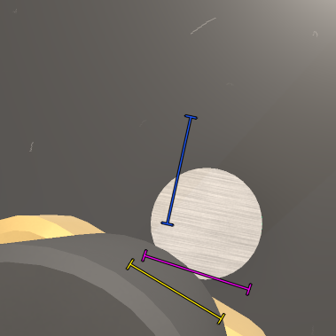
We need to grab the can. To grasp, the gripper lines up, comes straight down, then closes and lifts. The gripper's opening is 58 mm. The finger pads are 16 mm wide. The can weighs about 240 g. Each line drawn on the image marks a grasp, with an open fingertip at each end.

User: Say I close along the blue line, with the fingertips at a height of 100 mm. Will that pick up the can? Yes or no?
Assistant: No
